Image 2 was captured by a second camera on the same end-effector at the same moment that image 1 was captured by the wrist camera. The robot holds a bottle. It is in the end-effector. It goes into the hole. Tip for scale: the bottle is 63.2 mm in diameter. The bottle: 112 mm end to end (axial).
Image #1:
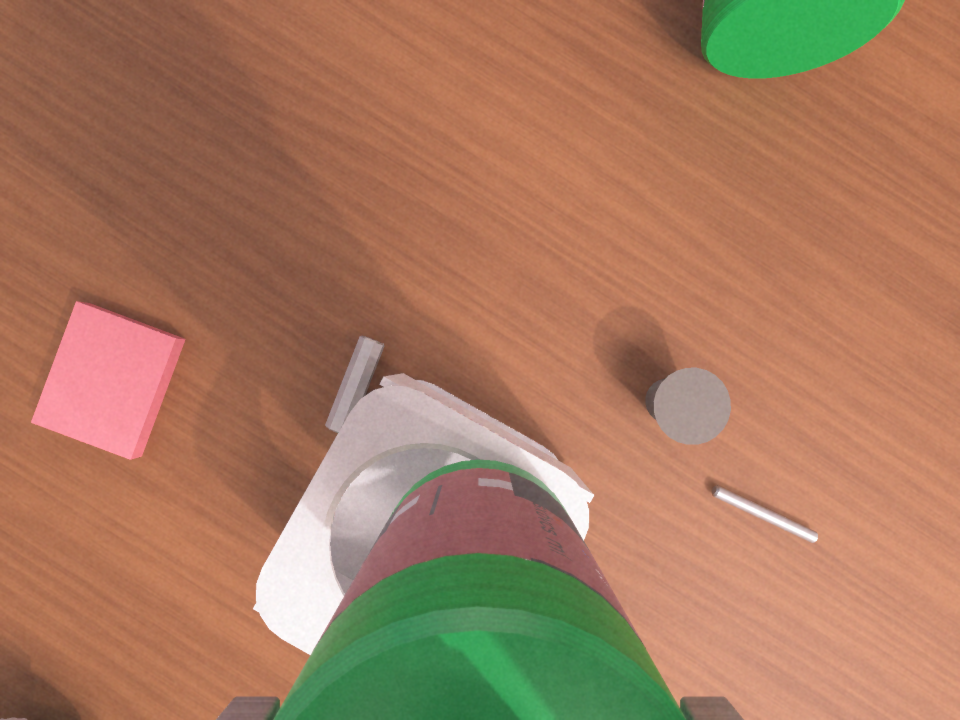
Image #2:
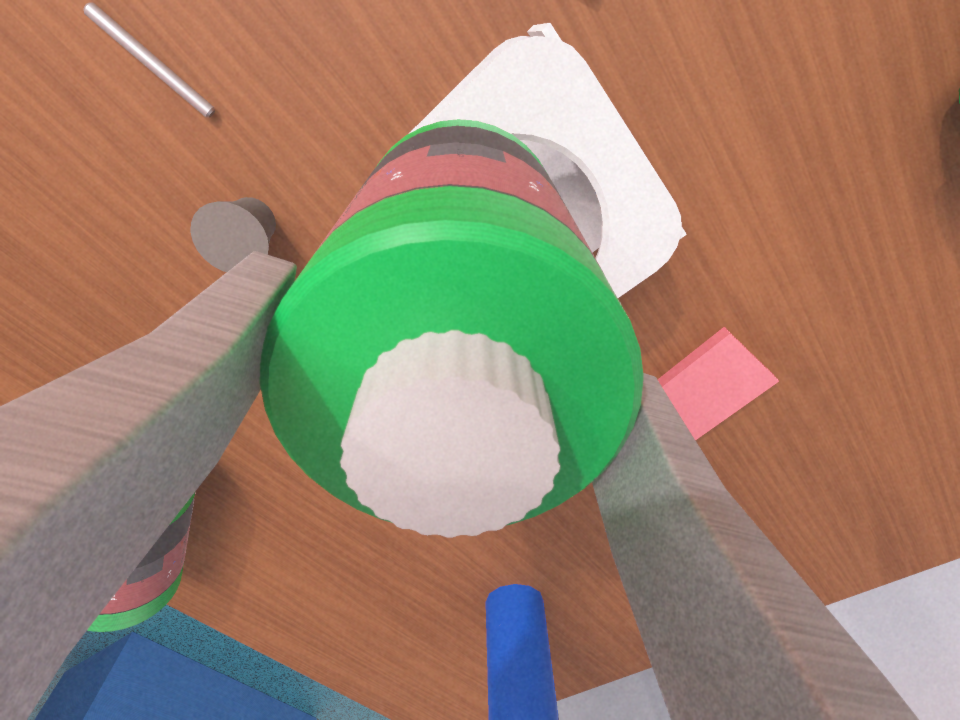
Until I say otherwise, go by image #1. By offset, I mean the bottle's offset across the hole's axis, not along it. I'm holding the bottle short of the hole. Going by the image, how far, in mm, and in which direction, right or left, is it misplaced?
18 mm, right
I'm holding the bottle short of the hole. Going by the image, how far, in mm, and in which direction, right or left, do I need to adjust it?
18 mm, left
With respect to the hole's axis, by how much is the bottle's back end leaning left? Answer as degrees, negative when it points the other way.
0
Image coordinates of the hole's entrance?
(424, 546)
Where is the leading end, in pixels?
(479, 555)
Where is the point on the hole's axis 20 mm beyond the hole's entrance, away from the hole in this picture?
(417, 571)
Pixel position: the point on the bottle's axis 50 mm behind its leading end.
(479, 641)
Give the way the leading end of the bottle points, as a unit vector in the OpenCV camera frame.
[0.00, 0.00, 1.00]
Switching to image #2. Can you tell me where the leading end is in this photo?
(461, 222)
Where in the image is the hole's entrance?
(510, 240)
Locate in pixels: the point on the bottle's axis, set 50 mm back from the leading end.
(458, 286)
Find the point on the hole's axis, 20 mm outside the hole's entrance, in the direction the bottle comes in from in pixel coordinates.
(514, 262)
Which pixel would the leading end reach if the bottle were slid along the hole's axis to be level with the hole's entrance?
(461, 219)
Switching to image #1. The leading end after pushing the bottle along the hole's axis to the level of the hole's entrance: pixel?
(479, 550)
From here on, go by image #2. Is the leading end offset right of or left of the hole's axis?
left
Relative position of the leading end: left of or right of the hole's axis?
left
